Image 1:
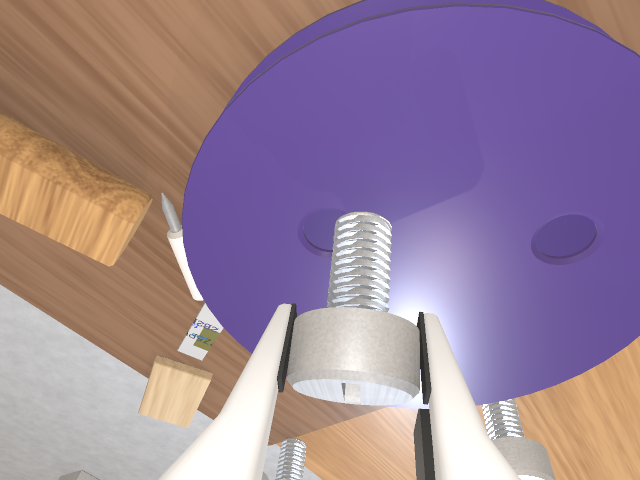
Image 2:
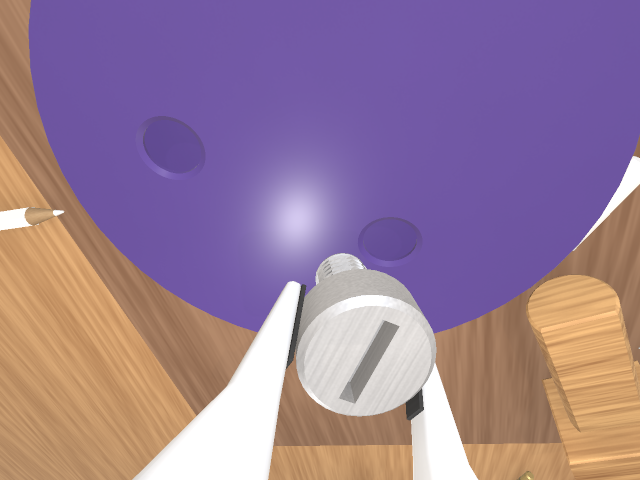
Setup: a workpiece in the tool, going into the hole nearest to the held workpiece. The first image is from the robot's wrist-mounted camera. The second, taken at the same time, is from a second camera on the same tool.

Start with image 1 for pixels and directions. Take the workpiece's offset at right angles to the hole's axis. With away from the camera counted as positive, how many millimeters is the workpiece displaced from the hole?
-15.1 mm
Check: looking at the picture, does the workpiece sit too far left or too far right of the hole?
Too far right
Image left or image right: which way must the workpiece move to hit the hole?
Image left
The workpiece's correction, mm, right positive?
-12.1 mm
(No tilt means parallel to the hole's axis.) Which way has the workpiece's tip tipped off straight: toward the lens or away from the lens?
Toward the lens, by 22°.
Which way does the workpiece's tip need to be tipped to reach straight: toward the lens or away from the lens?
Away from the lens, by 22°.
